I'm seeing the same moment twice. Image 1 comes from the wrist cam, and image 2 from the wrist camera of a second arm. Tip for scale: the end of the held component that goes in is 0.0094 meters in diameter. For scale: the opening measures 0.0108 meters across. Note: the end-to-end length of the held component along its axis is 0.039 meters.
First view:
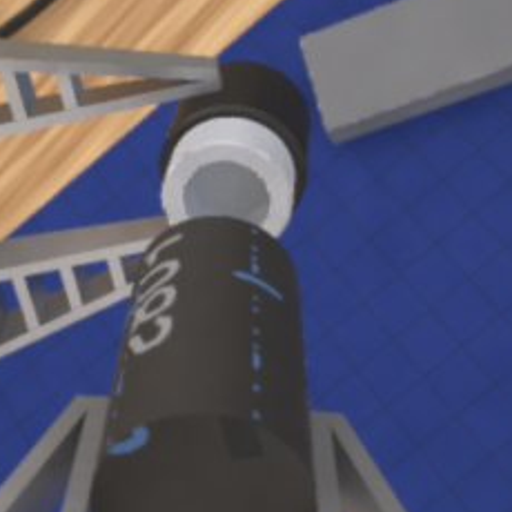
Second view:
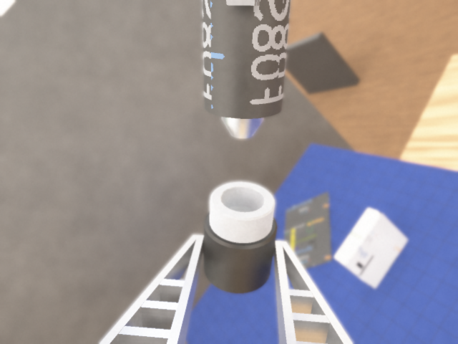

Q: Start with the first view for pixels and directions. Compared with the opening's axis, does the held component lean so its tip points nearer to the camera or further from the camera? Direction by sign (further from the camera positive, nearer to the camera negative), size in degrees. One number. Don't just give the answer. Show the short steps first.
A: Tip at (217,261)
30 mm back along its center line: (207,433)
If it were straight, that would be at (178,448)
The difference has a component of 19.9 px nearer to the camera
At about 9.36 px/mm, that's 19.9 / 9.36 = 2.1 mm
Its back end leans asin(2.1 / 30) = 4° that way, so its tip points further from the camera
Final answer: +4
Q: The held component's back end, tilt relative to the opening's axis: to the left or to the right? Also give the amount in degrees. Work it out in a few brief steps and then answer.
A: Tip at (217,261)
30 mm back along its center line: (207,433)
If it were straight, that would be at (178,448)
The difference has a component of 24.6 px to the right
At about 12.14 px/mm, that's 24.6 / 12.14 = 2.0 mm
Its back end leans asin(2.0 / 30) = 4° that way, so its tip points to the left
Final answer: right, 4°
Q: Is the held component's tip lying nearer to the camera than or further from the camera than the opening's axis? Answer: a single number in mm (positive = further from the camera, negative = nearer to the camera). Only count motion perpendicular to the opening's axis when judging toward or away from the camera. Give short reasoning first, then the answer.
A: The first view: tip at (217,261), opening at (226,201)
The second view: tip at (242,134), opening at (242,198)
Let g be the gap along the axis, d the offset away from the first view's camera, and s the offset to the right in the first view
s ≈ 0.5 mm
In the first view it looks 6.5 mm out along the axis: 0.48 g + 0.88 d = 6.5
In the second view it looks 14.2 mm out along the axis: 0.82 g - 0.21 d + 0.54 s = 14.2
Solving: g = 16.6 mm, d = -1.6 mm
Final answer: -1.6
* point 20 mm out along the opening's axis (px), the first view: (207,289)
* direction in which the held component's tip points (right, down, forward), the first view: [0.06, -0.40, 0.91]
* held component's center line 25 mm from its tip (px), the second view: (245,12)
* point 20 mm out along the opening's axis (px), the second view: (249,123)
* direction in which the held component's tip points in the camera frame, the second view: [-0.01, 0.90, 0.43]
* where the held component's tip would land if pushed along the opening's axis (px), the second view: (237,195)
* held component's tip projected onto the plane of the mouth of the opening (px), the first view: (232,190)
